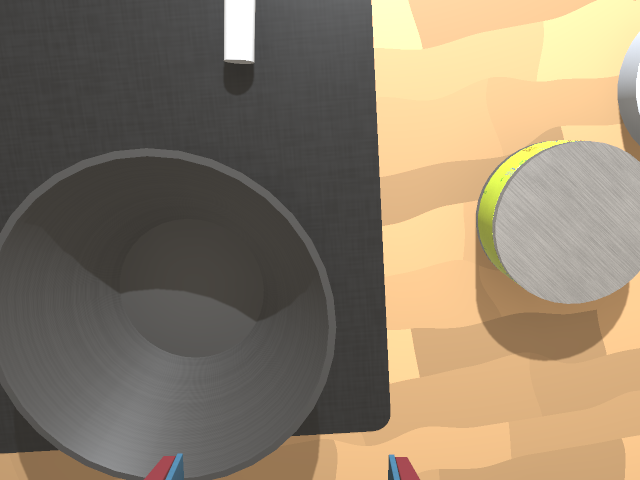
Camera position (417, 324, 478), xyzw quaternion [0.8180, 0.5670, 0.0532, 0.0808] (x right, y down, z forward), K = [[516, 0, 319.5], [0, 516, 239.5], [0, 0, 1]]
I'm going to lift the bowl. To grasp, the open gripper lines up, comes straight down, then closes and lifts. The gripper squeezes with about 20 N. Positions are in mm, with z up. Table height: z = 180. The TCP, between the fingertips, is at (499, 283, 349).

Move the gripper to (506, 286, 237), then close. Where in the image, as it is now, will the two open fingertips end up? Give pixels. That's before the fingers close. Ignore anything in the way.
(255, 337) and (370, 337)

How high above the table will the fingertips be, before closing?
57 mm

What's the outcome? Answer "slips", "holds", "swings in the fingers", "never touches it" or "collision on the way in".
swings in the fingers

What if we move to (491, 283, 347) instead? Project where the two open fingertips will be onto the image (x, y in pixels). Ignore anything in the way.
(174, 442) and (377, 442)
